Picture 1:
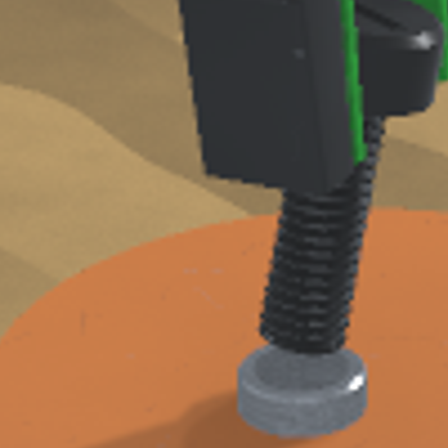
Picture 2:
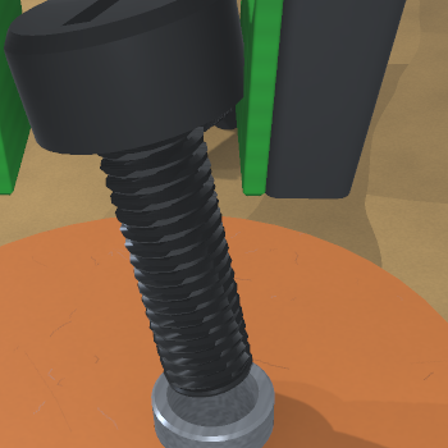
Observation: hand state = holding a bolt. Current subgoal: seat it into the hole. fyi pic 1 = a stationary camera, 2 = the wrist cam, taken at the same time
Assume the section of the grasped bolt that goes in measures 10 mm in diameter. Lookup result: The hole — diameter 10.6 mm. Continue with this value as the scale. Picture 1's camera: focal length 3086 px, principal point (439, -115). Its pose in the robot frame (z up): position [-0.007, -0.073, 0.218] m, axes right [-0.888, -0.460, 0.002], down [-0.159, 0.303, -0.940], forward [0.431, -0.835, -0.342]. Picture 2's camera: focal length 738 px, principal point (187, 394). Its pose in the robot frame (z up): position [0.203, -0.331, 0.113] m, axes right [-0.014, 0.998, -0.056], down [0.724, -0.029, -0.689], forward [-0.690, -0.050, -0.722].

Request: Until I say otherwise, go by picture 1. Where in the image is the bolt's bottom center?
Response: (301, 337)
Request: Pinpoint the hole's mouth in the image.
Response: (301, 367)
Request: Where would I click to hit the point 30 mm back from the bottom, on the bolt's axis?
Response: (347, 81)
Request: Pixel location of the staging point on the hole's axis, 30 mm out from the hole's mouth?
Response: (298, 118)
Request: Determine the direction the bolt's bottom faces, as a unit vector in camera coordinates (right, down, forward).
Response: [-0.18, 0.95, 0.24]
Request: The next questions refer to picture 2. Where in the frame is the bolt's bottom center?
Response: (209, 370)
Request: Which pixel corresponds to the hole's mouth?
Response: (212, 392)
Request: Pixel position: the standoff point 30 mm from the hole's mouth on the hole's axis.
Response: (201, 148)
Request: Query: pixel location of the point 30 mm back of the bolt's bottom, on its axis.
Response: (139, 100)
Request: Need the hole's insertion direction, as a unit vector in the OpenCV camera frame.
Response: [0.06, 0.69, 0.72]
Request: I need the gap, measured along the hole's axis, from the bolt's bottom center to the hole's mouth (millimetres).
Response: 3.6 mm
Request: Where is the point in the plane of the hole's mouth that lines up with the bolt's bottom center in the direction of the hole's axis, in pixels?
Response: (210, 393)
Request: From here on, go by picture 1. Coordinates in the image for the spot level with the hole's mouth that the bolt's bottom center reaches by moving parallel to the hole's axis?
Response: (301, 366)
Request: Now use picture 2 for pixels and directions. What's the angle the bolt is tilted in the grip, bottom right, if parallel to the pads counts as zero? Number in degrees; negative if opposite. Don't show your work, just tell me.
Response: 13
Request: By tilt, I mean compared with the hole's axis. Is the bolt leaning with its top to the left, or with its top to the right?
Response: Top to the left
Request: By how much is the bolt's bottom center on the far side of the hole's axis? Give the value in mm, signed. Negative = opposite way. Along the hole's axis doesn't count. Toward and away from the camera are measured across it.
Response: -0.1
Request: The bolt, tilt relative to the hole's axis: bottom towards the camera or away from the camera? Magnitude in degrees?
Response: towards, 7°
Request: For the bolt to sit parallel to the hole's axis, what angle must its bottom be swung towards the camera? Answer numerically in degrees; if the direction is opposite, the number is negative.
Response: -7
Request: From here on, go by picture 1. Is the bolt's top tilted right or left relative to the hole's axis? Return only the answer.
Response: right
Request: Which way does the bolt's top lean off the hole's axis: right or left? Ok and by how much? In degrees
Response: right, 10°
